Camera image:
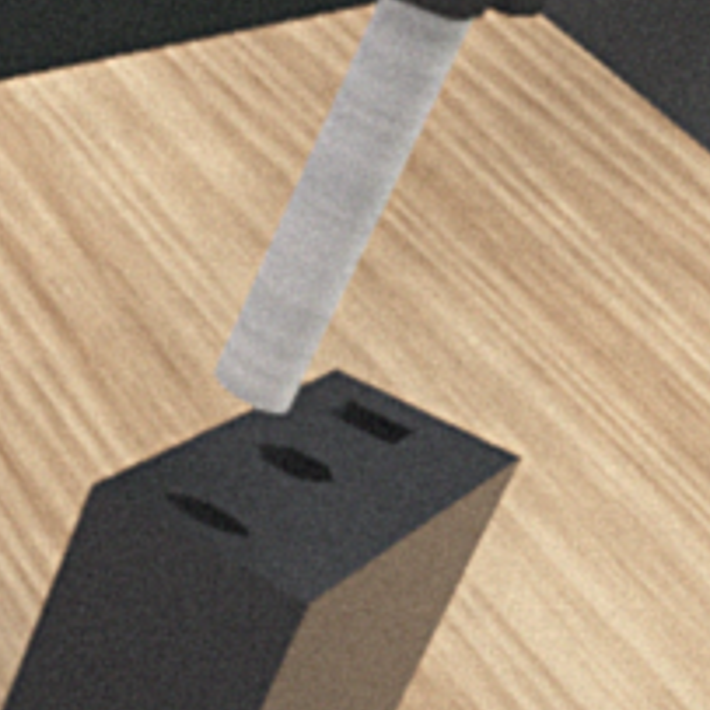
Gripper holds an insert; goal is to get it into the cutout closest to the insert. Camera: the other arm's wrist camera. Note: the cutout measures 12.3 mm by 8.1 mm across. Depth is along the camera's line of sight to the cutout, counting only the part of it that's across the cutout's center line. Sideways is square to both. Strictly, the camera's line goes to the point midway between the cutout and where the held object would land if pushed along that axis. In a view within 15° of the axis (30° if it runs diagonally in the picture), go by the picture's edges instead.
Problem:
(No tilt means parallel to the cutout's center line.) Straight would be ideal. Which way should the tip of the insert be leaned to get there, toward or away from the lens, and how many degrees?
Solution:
Toward the lens, 10°
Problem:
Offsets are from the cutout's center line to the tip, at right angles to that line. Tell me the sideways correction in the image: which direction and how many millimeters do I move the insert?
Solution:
Right, 1.1 mm
